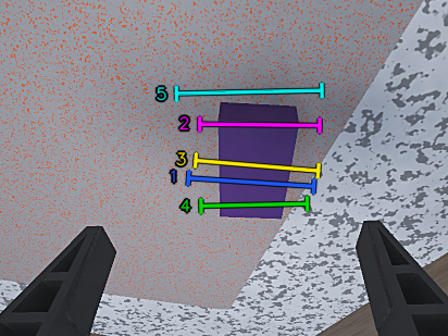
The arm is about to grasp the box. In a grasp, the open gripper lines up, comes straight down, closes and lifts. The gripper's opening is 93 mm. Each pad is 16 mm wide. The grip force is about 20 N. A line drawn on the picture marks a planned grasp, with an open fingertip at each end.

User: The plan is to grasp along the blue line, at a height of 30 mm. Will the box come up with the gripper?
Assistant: No
